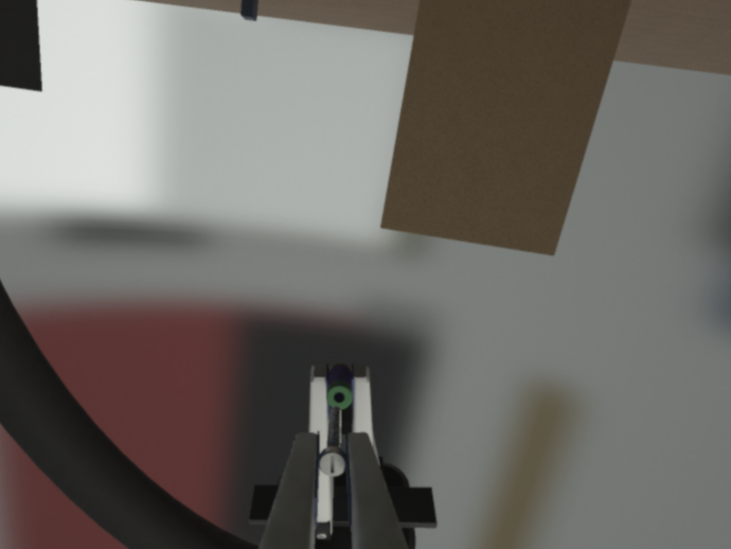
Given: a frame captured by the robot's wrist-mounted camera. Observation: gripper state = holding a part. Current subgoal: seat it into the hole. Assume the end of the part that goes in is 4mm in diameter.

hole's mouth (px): (339, 397)
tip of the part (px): (335, 411)
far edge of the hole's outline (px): (339, 403)
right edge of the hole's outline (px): (345, 397)
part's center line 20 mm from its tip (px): (333, 442)
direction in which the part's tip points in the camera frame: [0.03, -0.18, 0.98]
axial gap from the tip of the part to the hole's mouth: 10.6 mm
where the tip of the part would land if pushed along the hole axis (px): (336, 397)
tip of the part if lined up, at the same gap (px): (338, 411)
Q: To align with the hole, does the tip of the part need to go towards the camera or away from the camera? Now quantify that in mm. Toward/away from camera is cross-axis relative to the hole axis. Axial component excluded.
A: 0.0 mm
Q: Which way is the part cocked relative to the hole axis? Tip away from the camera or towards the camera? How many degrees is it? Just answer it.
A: 0°
